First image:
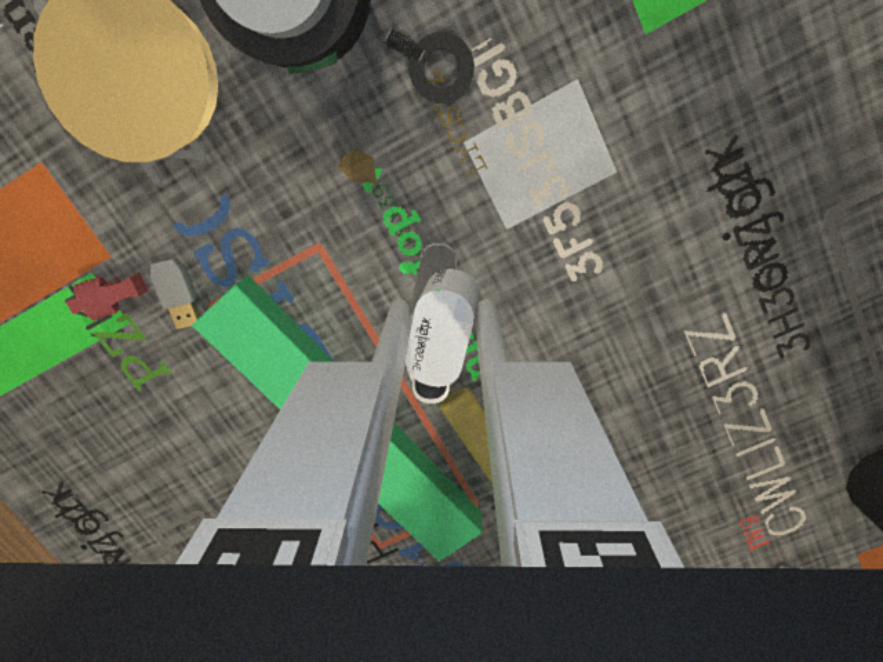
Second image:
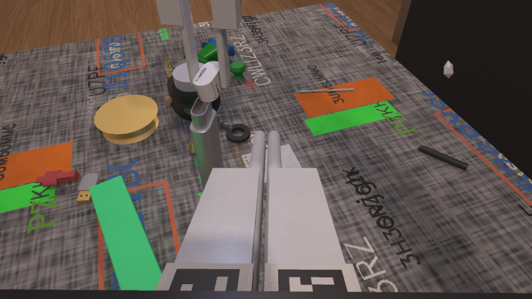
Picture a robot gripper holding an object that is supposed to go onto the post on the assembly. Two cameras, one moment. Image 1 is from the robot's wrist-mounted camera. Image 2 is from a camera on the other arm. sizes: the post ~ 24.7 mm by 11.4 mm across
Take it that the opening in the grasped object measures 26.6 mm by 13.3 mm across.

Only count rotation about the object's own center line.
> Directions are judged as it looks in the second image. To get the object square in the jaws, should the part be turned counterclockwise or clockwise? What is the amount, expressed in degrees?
Counterclockwise, 12 degrees
